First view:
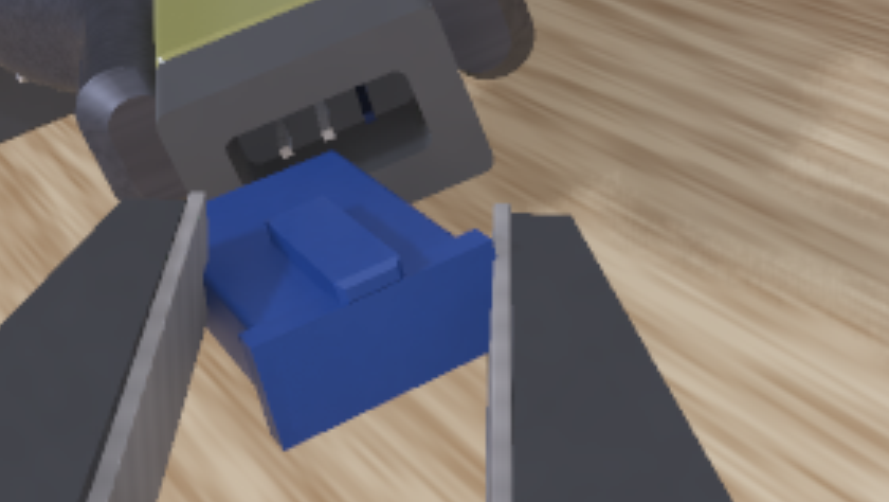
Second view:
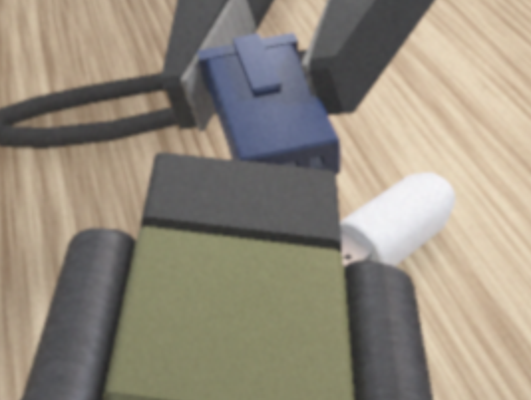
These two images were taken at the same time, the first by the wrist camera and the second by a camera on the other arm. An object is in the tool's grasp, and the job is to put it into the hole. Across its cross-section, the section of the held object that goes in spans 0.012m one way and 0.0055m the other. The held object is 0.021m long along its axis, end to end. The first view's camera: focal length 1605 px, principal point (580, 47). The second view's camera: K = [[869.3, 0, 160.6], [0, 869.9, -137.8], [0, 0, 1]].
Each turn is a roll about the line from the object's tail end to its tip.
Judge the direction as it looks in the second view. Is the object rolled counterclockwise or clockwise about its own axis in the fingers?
clockwise

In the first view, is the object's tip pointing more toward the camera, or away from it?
away

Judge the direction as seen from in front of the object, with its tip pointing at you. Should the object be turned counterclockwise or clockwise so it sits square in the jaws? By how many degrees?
18 degrees counterclockwise
